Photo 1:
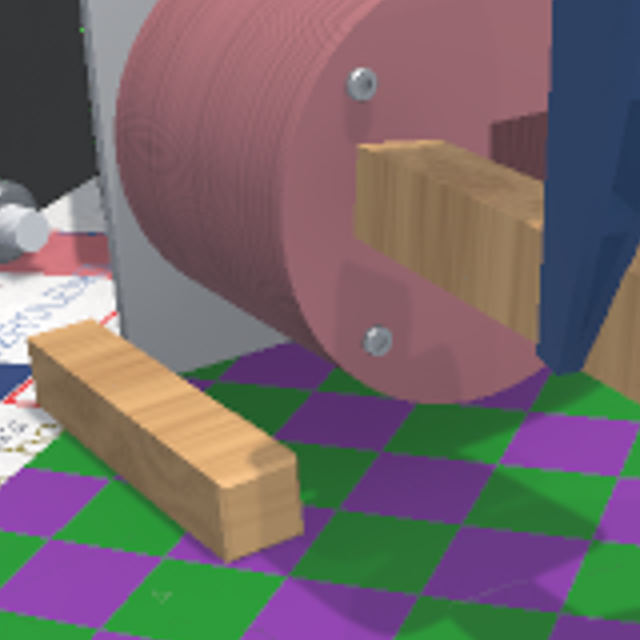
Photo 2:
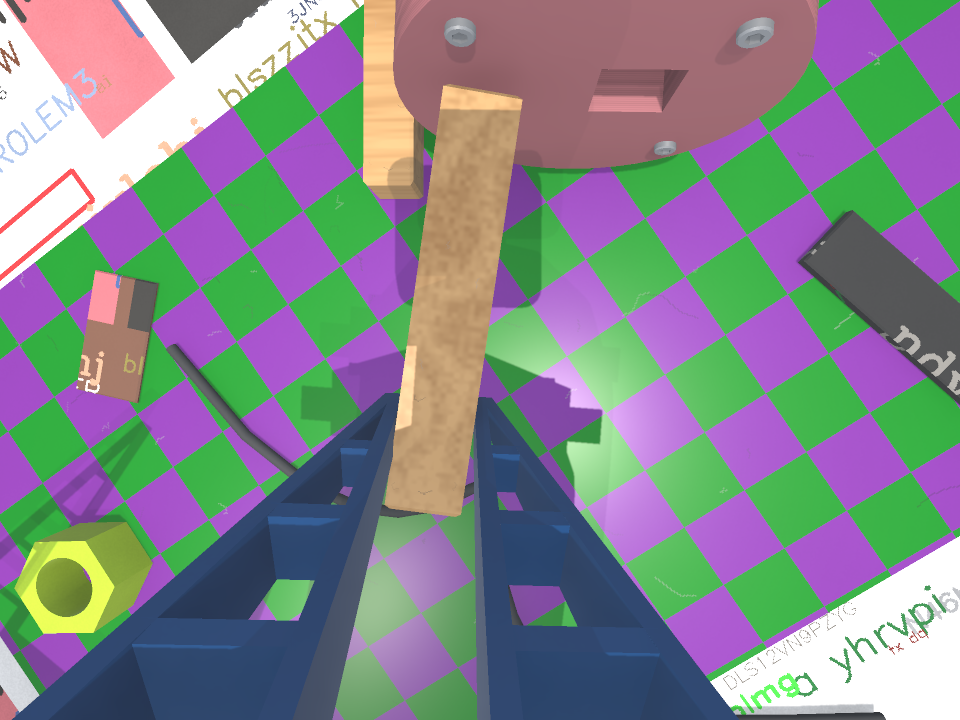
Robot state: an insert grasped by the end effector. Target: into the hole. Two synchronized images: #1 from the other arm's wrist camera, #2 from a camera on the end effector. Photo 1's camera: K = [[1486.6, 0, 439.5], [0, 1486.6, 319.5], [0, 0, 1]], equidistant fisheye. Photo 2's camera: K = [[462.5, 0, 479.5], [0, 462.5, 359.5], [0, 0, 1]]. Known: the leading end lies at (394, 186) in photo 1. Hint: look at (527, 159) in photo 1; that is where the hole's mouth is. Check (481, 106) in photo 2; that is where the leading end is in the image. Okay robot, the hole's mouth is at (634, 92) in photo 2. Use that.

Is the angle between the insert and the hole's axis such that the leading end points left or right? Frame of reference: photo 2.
Right
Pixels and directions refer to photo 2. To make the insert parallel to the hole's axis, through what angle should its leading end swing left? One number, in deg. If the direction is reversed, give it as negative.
5.5
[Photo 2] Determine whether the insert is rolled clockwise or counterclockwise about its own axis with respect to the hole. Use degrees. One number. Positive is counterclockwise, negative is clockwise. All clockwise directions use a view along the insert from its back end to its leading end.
-6.9
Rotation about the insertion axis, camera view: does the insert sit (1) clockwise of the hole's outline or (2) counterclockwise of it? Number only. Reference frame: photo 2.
1
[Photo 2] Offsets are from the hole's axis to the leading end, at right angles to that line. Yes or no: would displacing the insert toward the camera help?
No
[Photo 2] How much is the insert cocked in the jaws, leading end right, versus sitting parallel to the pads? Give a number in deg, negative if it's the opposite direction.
5.5
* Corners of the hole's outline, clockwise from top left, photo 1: (489, 123), (561, 107), (563, 193), (492, 212)
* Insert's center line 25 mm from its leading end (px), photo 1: (468, 222)
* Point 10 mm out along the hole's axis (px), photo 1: (561, 170)
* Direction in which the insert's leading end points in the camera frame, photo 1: [-0.49, -0.31, 0.82]
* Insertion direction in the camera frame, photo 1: [-0.57, -0.29, 0.77]
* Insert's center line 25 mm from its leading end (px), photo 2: (465, 222)
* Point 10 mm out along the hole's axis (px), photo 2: (631, 139)
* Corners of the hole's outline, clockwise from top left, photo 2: (601, 69), (689, 69), (661, 112), (588, 111)
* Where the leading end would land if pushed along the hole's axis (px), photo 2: (483, 83)
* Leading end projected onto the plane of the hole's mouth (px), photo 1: (379, 180)
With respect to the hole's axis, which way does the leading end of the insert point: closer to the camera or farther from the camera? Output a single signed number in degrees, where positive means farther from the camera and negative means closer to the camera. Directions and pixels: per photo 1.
5.0
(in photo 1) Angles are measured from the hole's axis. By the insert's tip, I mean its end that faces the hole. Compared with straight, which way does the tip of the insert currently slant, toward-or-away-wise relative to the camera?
Away from the camera
